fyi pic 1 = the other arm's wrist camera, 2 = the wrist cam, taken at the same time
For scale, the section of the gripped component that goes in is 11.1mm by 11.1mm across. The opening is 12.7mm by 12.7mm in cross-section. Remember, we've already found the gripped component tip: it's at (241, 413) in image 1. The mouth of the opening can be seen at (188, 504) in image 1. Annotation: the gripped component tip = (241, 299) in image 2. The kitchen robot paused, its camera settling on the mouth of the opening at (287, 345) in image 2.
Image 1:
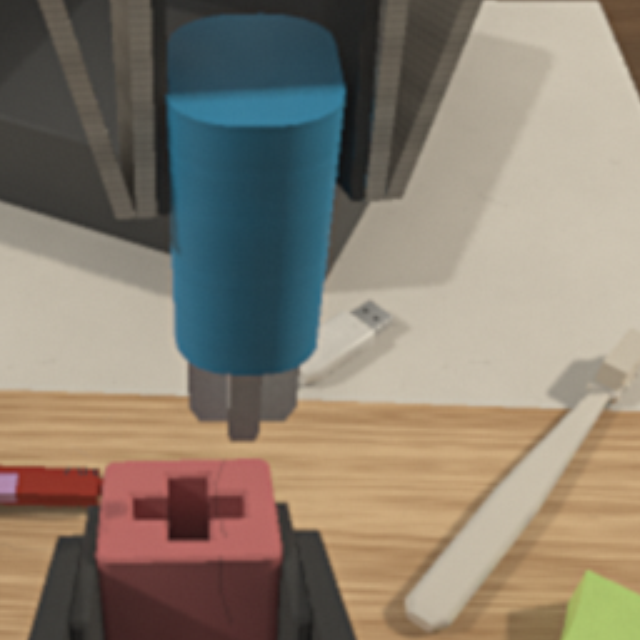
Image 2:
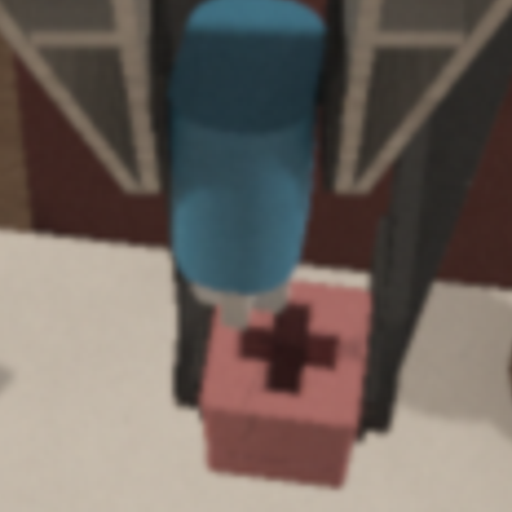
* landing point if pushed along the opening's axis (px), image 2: (241, 341)
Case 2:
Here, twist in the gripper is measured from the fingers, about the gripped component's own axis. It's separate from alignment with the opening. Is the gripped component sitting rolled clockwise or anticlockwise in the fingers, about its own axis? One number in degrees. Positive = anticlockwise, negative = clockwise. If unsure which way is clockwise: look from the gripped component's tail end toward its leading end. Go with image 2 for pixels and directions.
-9
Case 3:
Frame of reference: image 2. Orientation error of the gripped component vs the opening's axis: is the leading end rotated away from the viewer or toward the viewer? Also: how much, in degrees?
11° toward
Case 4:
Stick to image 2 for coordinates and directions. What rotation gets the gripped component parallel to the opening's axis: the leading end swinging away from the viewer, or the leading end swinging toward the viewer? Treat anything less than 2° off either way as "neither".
away
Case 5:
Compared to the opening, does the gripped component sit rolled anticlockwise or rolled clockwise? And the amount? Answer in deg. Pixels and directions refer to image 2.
1° clockwise
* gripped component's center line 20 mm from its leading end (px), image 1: (247, 247)
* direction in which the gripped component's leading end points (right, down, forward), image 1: [0.01, 0.68, 0.74]
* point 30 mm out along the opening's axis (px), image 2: (295, 220)
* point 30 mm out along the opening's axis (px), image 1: (182, 244)
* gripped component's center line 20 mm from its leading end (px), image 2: (244, 180)
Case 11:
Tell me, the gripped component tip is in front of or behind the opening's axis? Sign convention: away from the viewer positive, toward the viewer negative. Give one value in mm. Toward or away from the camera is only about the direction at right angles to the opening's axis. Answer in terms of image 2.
0.3
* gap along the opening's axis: 11.3 mm
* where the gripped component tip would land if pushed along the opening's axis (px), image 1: (240, 502)
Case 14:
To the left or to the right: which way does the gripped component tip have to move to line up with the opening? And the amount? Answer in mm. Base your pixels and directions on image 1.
5.8 mm left
